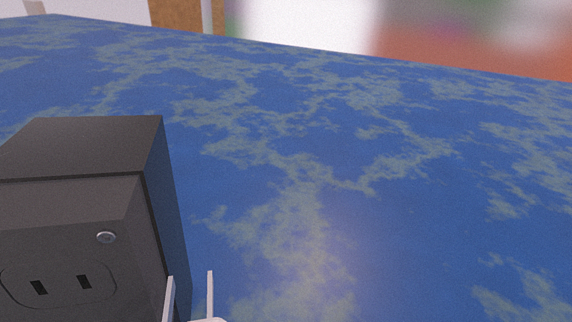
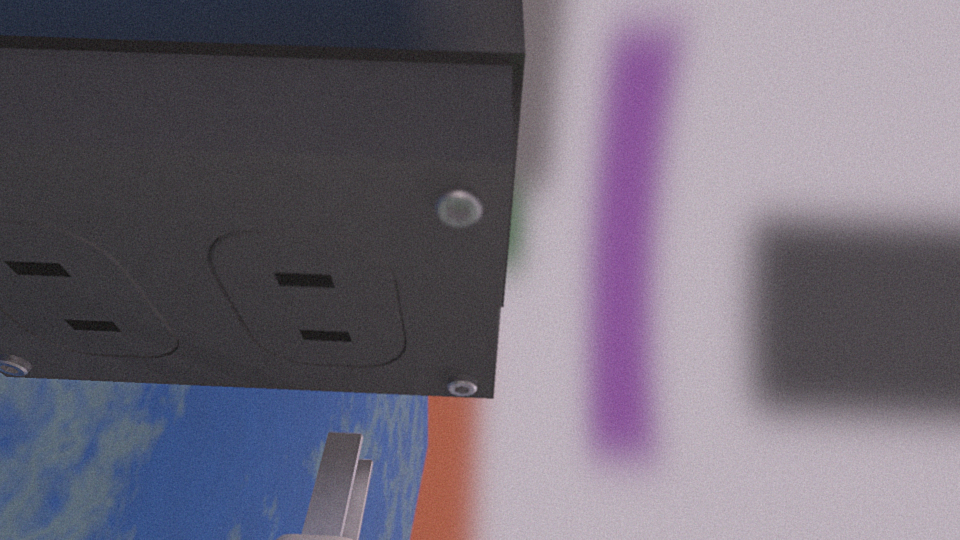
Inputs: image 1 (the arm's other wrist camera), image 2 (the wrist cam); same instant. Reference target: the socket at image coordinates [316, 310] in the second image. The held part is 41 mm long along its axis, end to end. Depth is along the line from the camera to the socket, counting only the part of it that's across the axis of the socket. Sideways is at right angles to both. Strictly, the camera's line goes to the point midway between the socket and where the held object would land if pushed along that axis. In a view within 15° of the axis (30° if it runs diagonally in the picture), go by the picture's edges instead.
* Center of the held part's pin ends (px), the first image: (191, 278)
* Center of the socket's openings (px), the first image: (62, 284)
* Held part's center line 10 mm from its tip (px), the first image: (189, 305)
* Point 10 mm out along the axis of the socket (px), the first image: (47, 315)
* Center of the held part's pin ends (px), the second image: (352, 446)
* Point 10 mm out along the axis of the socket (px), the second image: (294, 372)
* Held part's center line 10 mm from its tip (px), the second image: (340, 500)
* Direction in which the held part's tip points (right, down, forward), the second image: [0.04, -0.73, 0.68]
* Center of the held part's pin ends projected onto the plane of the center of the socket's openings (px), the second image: (355, 431)
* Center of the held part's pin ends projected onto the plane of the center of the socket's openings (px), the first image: (192, 270)

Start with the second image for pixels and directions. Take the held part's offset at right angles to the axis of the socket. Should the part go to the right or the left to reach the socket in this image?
The left

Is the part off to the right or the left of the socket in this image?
The right

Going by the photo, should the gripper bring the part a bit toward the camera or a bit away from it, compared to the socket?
A bit toward the camera, 38.4 mm.

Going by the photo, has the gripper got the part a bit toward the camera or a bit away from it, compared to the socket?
A bit away from the camera, 38.4 mm.

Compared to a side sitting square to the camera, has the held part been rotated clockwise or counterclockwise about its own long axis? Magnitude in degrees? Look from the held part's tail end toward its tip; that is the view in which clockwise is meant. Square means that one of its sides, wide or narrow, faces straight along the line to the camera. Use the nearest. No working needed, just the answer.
15 degrees counterclockwise

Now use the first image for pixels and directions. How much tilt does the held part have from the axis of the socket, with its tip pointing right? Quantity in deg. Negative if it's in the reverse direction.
0
